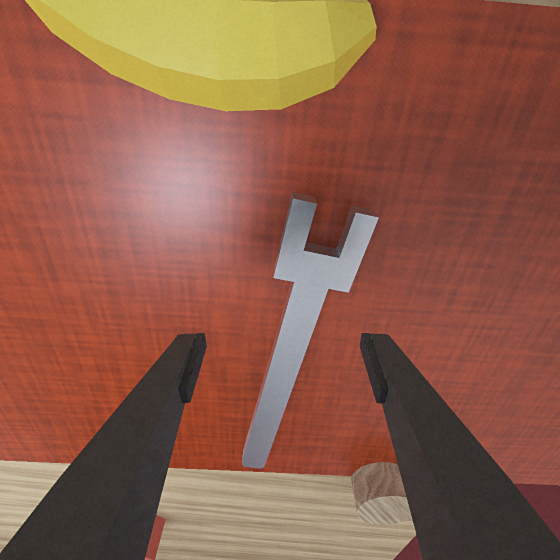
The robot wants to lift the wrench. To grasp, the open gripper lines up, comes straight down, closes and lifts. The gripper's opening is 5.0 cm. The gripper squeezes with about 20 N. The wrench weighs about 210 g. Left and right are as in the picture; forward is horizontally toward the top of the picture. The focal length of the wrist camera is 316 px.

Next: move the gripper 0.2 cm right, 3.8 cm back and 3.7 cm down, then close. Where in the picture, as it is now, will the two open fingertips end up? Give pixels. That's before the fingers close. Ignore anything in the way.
(234, 347) and (337, 347)

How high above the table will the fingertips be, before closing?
0.7 cm

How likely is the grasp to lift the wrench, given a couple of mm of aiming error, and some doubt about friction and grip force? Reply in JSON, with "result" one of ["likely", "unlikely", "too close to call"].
{"result": "too close to call"}
